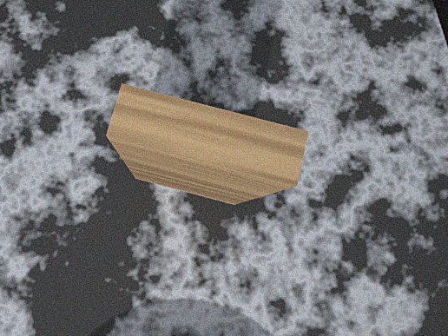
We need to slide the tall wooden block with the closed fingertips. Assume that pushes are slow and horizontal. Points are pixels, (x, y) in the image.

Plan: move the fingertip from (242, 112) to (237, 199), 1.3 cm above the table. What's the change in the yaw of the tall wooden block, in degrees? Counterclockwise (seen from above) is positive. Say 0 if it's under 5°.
-27
